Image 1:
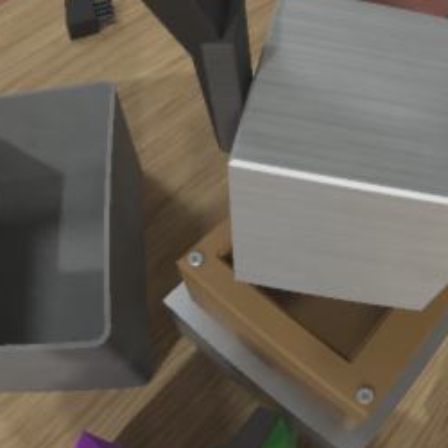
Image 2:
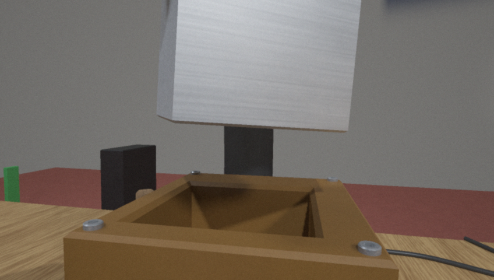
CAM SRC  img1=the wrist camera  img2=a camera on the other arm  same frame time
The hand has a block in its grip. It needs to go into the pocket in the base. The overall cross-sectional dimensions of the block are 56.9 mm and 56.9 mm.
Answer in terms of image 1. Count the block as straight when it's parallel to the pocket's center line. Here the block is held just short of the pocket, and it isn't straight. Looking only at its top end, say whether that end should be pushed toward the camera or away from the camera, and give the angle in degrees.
Away from the camera, 2°
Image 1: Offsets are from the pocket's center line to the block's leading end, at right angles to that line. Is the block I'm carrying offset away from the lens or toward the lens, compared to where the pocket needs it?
It's offset toward the lens.
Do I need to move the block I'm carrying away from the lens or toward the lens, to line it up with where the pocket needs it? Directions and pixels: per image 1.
I need to move it away from the lens.
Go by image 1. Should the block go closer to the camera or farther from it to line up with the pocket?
Farther
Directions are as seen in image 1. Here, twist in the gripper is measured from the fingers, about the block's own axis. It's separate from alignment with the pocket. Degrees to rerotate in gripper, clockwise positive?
-8°
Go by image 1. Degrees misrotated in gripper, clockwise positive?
+8°
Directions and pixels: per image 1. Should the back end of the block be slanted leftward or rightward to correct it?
It should be slanted leftward.
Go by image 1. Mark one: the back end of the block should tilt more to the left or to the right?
left
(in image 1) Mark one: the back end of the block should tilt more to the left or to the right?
left
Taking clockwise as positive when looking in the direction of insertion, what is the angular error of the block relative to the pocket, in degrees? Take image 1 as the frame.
-31°
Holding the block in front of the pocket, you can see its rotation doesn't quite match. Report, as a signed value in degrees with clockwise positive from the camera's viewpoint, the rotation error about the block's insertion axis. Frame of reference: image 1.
-31 degrees
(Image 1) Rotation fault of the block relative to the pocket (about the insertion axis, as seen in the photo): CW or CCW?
CCW
